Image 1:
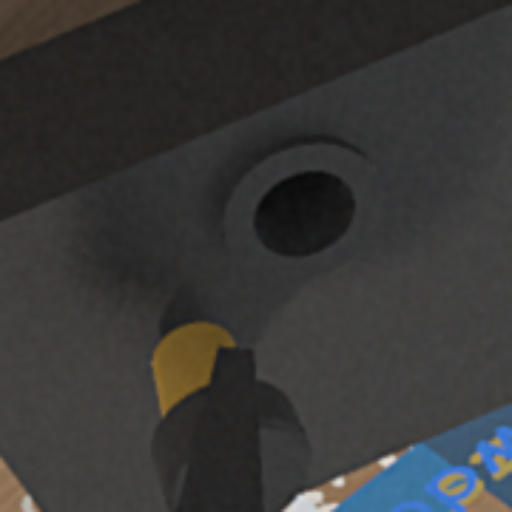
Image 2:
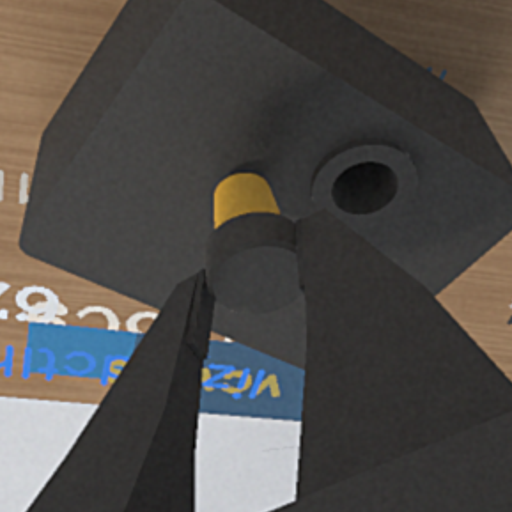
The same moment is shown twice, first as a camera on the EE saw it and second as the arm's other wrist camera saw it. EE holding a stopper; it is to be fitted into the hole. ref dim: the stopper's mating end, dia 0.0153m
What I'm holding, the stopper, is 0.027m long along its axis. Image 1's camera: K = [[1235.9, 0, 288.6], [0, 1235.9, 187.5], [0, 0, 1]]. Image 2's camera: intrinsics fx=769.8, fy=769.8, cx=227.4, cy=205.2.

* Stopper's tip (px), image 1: [193, 356]
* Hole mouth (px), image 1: [304, 214]
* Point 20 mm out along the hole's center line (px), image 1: [344, 299]
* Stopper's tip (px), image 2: [242, 195]
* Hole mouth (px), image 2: [364, 188]
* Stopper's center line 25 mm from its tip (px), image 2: [259, 273]
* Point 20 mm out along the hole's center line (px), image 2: [384, 246]
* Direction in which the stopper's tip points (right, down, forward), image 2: [-0.12, -0.64, 0.76]
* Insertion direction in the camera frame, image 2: [-0.07, -0.63, 0.77]
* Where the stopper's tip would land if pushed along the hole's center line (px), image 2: [241, 190]
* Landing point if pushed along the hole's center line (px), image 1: [191, 348]

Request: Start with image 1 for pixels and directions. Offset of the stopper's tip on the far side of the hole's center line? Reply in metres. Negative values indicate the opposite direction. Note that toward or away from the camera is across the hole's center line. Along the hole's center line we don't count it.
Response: 0.0171

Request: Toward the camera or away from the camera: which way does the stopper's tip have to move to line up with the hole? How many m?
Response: Toward, 0.0171 m

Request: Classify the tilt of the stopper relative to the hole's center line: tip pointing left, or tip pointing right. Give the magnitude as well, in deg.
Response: Left, 3°
